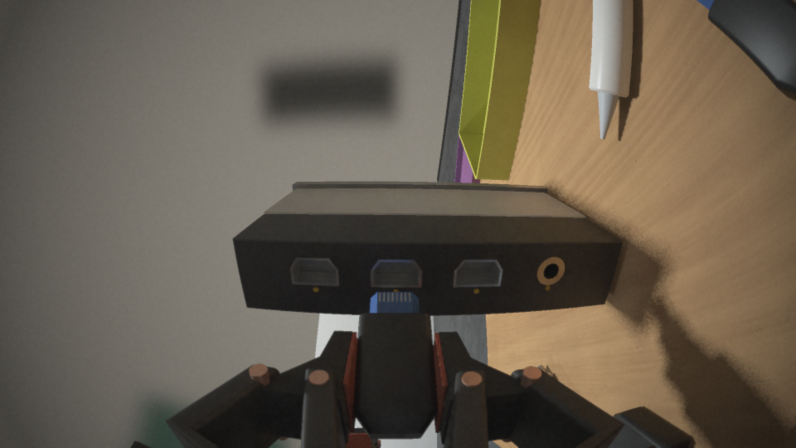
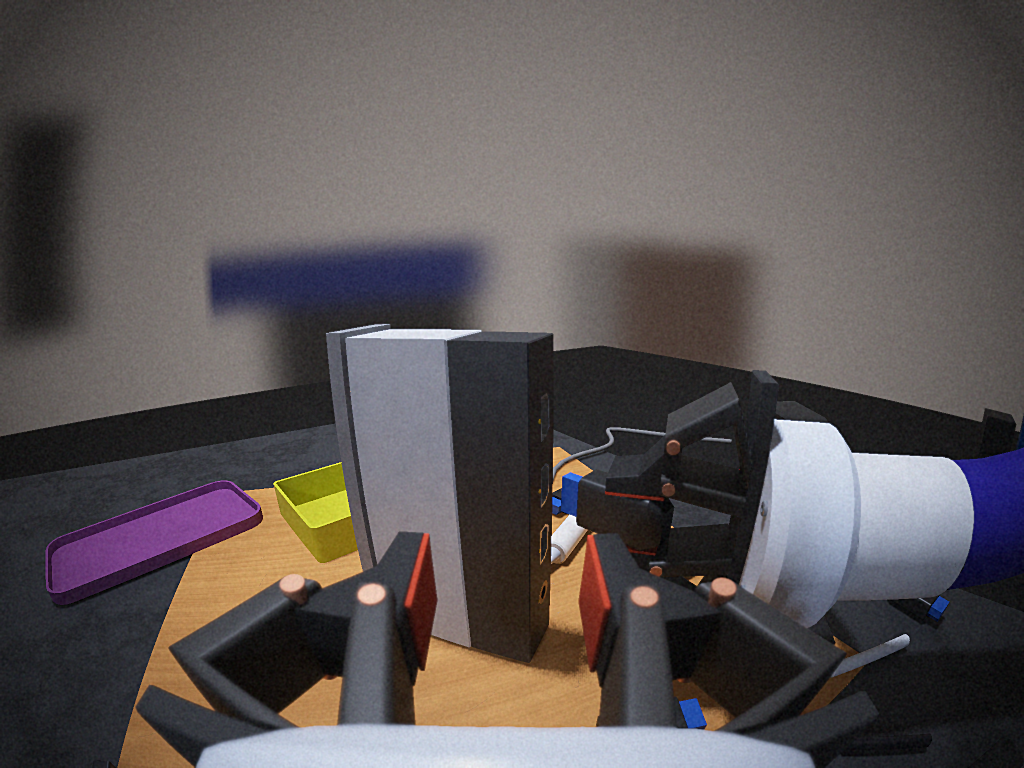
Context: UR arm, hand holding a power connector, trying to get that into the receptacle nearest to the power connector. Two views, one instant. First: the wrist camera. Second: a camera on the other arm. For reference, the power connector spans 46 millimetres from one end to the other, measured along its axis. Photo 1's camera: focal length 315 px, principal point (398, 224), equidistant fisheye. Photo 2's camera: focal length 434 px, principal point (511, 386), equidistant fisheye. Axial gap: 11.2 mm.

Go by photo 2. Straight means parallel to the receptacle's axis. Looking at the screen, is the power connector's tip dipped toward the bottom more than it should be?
No
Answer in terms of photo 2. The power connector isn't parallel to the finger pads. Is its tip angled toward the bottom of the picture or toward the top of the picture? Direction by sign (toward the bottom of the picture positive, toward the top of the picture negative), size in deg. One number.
-1
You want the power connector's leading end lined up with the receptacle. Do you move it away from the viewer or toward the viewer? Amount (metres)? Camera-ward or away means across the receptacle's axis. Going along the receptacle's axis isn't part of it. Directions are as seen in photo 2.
Away, 0.004 m
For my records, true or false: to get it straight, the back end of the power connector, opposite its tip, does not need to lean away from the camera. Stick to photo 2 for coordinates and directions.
False
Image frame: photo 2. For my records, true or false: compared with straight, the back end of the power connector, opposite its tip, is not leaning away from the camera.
True
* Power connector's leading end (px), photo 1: (394, 299)
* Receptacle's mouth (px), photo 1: (396, 273)
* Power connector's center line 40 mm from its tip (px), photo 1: (395, 416)
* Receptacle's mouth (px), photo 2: (544, 483)
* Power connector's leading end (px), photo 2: (567, 490)
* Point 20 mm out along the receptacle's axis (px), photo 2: (590, 489)
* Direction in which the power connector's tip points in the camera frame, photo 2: [-0.72, -0.16, 0.68]
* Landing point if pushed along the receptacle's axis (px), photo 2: (542, 486)
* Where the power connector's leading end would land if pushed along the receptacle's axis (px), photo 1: (394, 283)
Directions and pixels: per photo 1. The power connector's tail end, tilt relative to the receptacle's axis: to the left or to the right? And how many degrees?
Right, 1°
